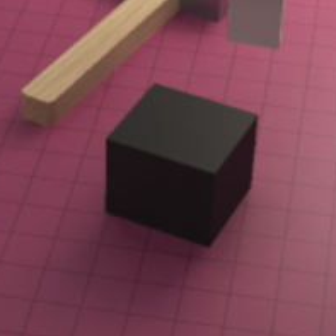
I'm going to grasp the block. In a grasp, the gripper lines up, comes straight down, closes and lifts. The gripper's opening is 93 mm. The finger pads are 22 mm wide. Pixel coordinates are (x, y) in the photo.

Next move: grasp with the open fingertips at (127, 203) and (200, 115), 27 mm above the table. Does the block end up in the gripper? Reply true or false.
true
